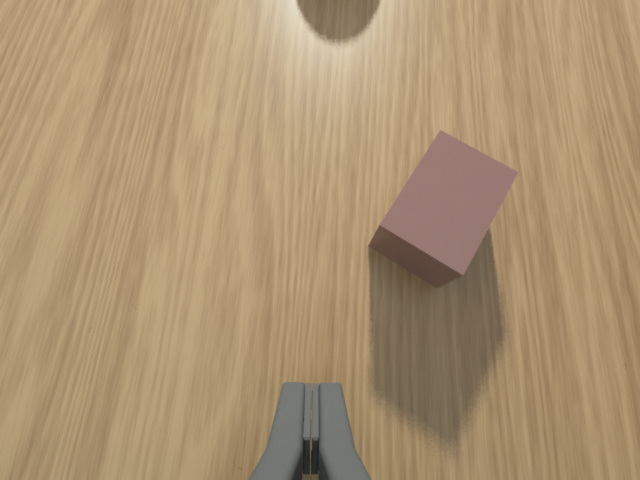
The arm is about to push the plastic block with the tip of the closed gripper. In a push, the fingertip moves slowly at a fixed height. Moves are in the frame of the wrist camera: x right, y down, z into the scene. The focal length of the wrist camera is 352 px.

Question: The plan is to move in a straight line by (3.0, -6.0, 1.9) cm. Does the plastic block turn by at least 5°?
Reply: Yes
